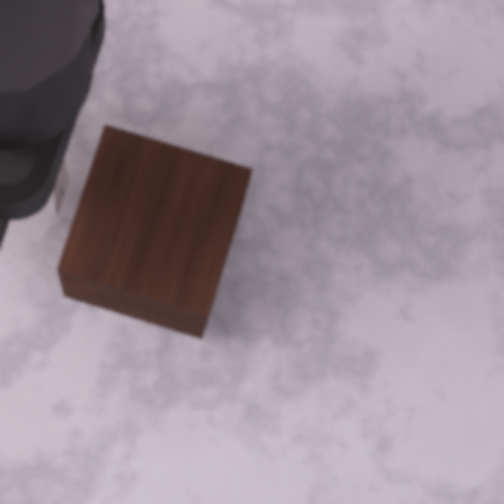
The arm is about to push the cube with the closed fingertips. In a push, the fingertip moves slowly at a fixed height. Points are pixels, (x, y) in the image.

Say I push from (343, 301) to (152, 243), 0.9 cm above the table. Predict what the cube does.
It slides along with almost no turn.
